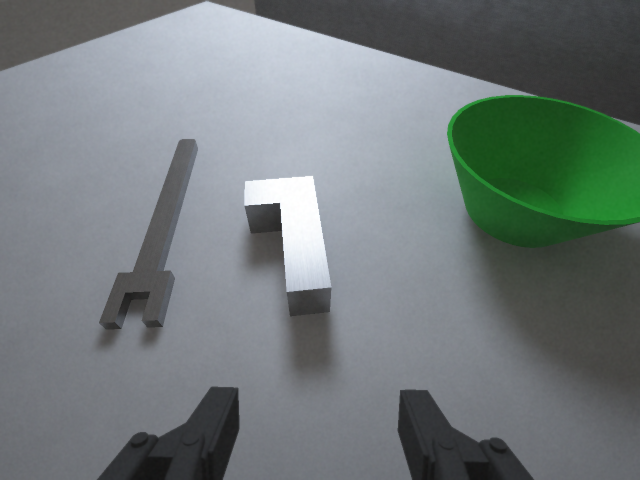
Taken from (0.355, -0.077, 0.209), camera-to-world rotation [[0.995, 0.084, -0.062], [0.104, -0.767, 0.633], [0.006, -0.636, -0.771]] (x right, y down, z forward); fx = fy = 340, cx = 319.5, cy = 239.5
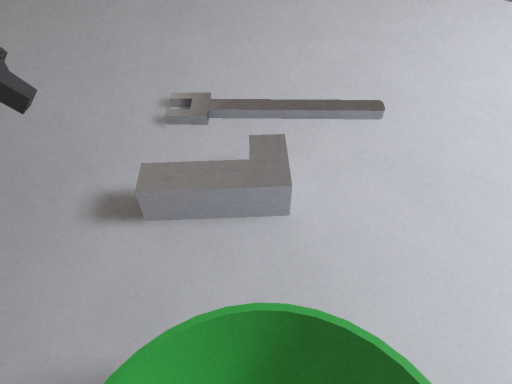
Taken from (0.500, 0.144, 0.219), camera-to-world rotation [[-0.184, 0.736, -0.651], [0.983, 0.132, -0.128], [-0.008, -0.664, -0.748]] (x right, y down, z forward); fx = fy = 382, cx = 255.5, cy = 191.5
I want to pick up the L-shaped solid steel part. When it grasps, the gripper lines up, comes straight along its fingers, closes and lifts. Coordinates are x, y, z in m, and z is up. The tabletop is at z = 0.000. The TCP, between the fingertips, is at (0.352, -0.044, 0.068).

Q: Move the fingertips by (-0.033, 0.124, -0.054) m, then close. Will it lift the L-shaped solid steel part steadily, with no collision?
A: Yes.
